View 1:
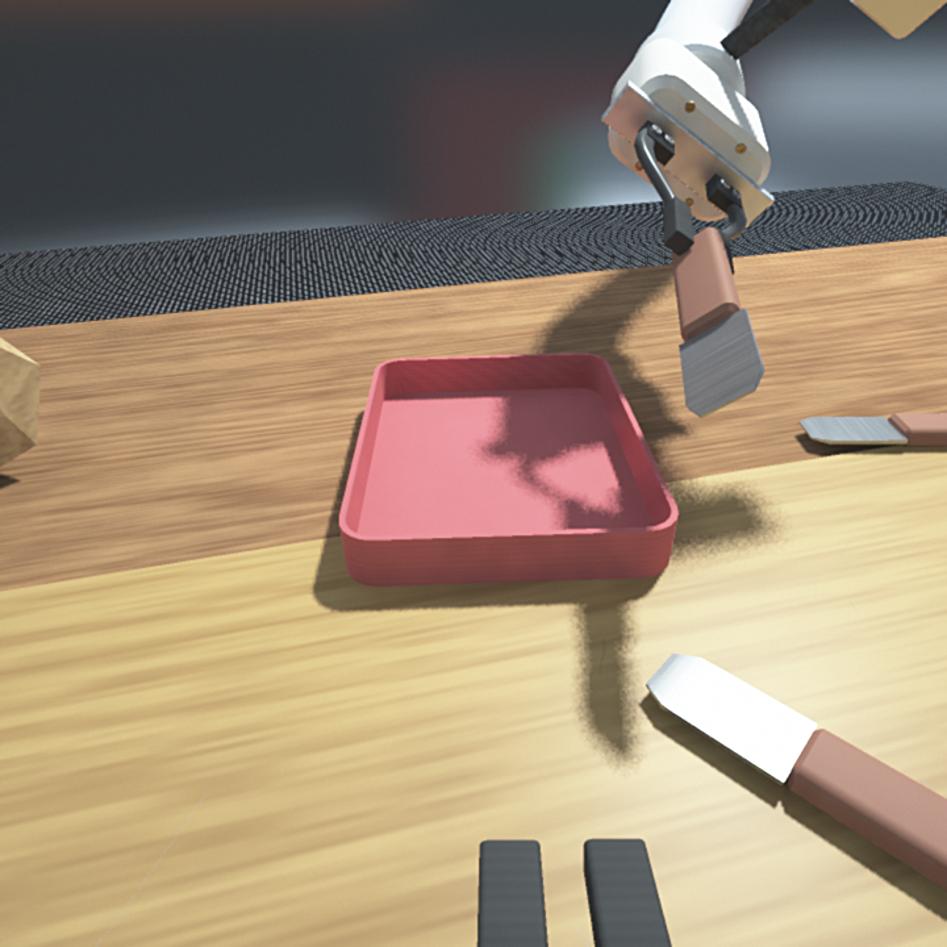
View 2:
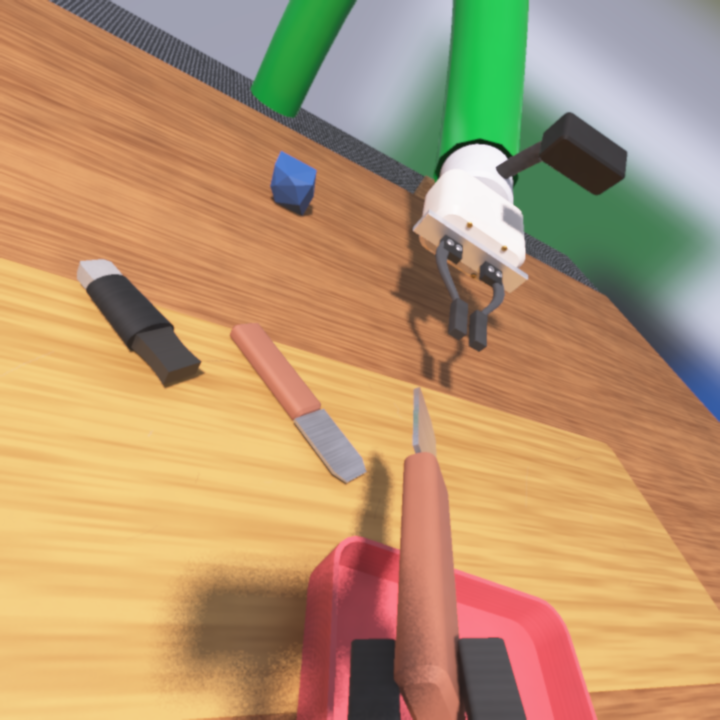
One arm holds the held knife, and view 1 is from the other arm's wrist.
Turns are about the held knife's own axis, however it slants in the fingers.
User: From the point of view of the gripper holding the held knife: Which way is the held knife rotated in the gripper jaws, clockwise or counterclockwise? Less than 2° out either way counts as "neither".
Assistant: Counterclockwise
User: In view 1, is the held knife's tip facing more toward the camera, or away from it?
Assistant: Toward
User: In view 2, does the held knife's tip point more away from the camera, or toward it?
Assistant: Away
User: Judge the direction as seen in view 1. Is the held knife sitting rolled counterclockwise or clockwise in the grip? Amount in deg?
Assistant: Clockwise, 16°
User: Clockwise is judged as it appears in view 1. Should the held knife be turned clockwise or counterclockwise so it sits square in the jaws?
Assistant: Counterclockwise
